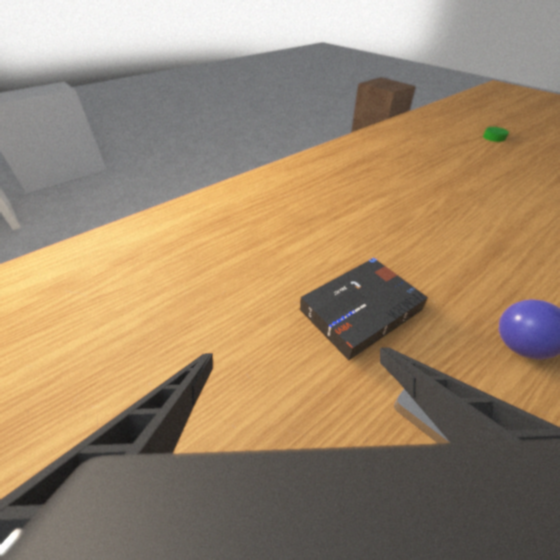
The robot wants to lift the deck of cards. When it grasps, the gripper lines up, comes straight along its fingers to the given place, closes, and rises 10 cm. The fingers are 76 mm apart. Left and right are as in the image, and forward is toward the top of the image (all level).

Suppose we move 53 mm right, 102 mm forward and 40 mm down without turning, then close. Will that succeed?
No.

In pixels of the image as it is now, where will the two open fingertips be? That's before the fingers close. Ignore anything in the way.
(310, 270) and (409, 267)

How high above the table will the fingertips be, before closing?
49 mm

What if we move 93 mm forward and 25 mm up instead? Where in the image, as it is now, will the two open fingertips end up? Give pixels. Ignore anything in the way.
(229, 202) and (355, 200)

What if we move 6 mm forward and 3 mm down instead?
(216, 352) and (375, 347)

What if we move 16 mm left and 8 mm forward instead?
(182, 346) and (343, 341)

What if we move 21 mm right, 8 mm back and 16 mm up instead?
(255, 356) and (442, 350)

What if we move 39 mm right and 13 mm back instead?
(300, 387) and (476, 381)

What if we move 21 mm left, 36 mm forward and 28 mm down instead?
(192, 333) and (321, 329)

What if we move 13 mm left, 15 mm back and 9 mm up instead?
(172, 382) and (360, 376)

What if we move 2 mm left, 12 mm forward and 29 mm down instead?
(221, 369) and (360, 364)
